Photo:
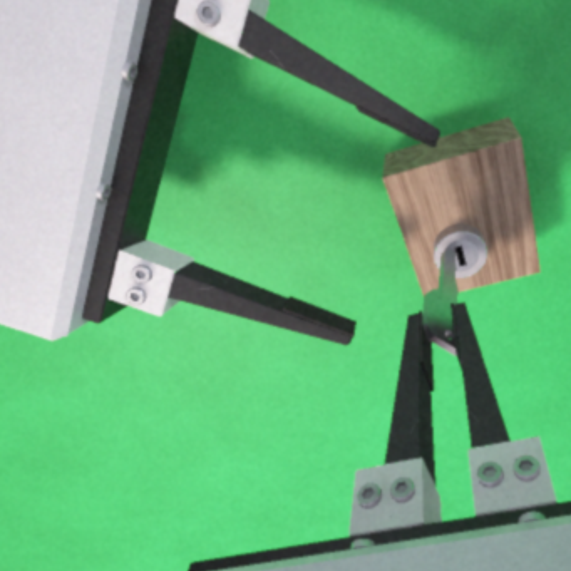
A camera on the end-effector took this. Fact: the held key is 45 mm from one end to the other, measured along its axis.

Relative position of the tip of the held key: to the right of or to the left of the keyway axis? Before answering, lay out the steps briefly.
Tip at (451, 252), keyway at (460, 256)
Gap along the axis ≈ 0.6 mm
Pushed straight in, it lands at (451, 251)
Its miss has a component of 8.9 px to the left
Scale that way ≈ 2.48 px/mm
Offset = 8.9 / 2.48 = 3.6 mm
Final answer: Left
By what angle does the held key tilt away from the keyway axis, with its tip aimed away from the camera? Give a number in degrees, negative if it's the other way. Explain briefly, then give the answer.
Tip at (451, 252)
30 mm back along its center line: (447, 311)
If it were straight, that would be at (457, 295)
The difference has a component of 15.9 px further from the camera
At about 2.25 px/mm, that's 15.9 / 2.25 = 7.1 mm
Its tail end leans asin(7.1 / 30) = 14° that way, so its tip points nearer to the camera
Final answer: -14
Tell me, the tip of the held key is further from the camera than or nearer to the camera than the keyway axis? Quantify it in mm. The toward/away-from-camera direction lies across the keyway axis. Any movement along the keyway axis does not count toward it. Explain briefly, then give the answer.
Tip at (451, 252), keyway at (460, 256)
Gap along the axis ≈ 0.6 mm
Pushed straight in, it lands at (451, 251)
Its miss has a component of 5.9 px nearer to the camera
Scale that way ≈ 2.14 px/mm
Offset = 5.9 / 2.14 = 2.8 mm
Final answer: Nearer, 2.8 mm
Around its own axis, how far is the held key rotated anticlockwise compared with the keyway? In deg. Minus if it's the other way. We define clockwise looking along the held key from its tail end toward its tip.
31
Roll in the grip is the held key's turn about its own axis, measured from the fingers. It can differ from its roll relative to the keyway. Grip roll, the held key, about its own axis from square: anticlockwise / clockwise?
Anticlockwise
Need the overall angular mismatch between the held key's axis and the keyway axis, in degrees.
16°
